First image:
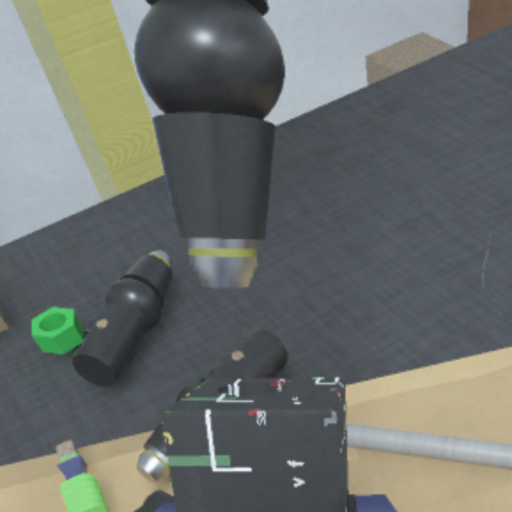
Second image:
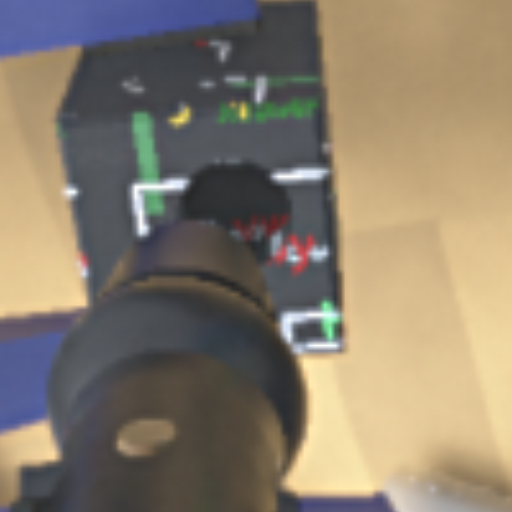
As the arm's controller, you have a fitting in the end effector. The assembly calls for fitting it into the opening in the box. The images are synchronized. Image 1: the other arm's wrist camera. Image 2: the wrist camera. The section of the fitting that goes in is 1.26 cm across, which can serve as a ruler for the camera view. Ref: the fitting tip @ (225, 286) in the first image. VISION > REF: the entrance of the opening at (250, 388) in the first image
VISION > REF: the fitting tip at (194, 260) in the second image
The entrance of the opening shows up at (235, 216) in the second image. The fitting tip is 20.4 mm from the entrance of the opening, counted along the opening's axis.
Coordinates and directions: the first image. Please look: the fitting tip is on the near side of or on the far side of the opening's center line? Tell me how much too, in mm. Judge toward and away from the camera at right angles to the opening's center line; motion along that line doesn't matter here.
2.9 mm to the near side

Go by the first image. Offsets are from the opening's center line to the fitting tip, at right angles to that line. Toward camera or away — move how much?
2.9 mm away from the camera.

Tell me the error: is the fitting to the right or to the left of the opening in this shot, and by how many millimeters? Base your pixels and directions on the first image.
To the left, 3.1 millimeters

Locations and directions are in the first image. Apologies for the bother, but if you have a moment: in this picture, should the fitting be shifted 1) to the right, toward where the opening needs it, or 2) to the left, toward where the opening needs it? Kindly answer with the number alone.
1

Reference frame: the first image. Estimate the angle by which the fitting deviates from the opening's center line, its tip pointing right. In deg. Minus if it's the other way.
-2

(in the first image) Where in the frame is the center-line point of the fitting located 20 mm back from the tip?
(217, 166)

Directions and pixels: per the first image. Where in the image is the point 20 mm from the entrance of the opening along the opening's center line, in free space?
(241, 286)

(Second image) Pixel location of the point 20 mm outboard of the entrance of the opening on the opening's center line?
(229, 276)

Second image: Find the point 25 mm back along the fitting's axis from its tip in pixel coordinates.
(183, 360)

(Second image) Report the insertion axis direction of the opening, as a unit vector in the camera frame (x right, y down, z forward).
[-0.08, -0.54, 0.84]

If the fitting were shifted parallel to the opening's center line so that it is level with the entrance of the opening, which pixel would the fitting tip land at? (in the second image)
(203, 199)

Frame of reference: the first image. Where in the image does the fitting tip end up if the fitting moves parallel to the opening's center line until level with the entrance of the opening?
(236, 392)

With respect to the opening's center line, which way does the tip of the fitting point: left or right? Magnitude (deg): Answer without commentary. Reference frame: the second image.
1 deg left
